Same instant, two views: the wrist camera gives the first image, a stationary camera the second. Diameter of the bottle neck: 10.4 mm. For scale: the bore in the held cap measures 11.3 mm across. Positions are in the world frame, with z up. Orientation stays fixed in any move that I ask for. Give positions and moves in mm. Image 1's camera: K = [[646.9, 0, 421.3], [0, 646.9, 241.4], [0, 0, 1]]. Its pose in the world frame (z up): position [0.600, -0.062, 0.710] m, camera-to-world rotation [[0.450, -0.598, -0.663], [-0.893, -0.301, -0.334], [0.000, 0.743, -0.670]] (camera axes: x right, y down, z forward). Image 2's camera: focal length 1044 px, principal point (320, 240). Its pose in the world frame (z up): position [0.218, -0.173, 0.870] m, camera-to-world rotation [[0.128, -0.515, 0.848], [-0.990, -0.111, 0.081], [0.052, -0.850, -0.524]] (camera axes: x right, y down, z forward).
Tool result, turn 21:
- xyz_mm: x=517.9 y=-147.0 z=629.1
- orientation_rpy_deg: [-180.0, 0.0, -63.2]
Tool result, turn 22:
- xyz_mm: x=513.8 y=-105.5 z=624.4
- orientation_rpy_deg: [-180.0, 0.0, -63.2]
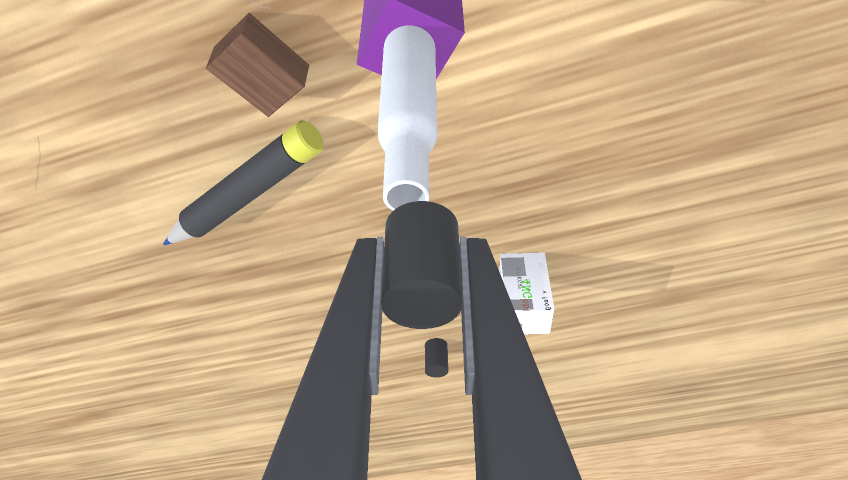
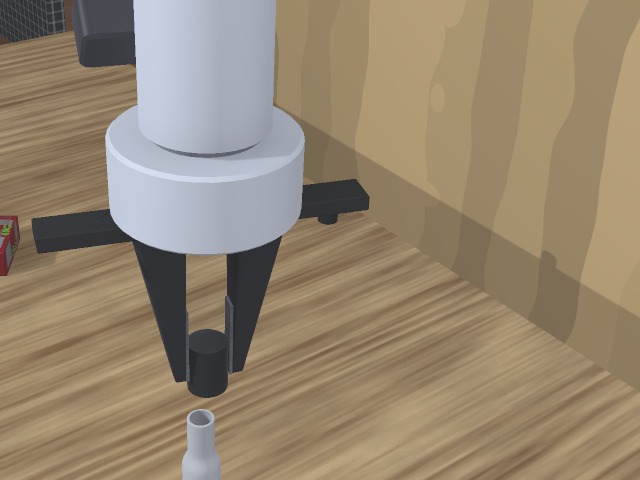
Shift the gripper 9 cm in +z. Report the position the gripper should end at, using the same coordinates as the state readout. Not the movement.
x=513.8 y=-105.5 z=714.4
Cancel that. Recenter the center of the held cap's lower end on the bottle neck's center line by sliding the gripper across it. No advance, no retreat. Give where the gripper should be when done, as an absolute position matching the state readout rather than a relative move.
x=509.1 y=-103.9 z=624.4
